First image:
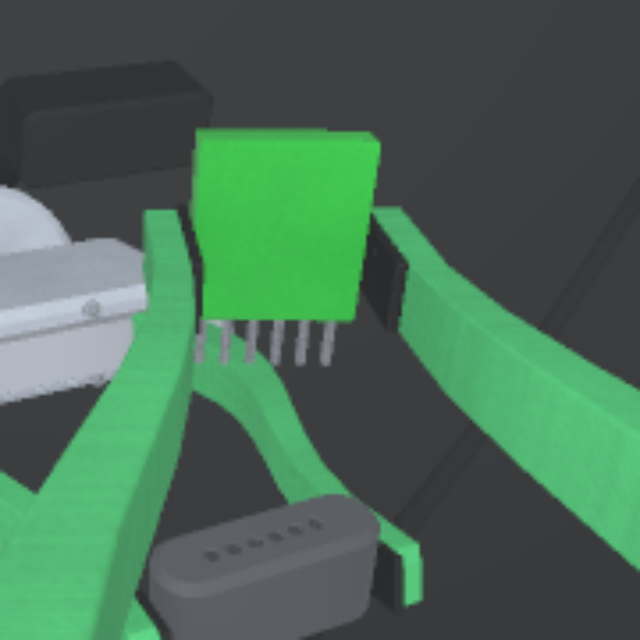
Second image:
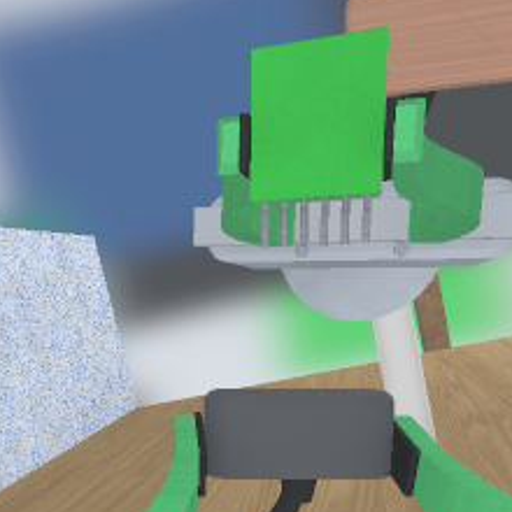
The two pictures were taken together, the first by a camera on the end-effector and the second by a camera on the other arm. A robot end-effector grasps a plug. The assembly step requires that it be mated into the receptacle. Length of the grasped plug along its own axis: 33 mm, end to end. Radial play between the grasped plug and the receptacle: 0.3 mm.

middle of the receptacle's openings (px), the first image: (264, 538)
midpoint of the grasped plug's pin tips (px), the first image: (261, 361)
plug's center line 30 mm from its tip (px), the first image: (284, 159)
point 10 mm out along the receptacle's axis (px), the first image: (270, 484)
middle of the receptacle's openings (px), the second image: (302, 391)
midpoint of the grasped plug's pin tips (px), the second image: (313, 245)
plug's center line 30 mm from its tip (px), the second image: (318, 63)
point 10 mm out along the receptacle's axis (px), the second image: (304, 339)
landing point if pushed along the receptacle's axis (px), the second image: (307, 395)
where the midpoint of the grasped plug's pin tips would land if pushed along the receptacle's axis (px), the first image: (247, 513)
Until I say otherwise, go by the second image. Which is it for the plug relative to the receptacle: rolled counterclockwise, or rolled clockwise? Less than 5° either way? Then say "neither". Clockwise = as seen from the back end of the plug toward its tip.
clockwise
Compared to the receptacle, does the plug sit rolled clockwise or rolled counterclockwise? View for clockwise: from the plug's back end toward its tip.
clockwise
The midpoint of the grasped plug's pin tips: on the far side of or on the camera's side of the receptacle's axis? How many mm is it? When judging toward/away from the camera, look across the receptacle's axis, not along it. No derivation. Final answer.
camera's side, 5.1 mm
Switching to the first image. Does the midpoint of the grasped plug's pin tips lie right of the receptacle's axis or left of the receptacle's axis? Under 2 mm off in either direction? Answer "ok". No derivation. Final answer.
left
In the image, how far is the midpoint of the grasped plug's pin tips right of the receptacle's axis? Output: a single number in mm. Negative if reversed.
-2.8
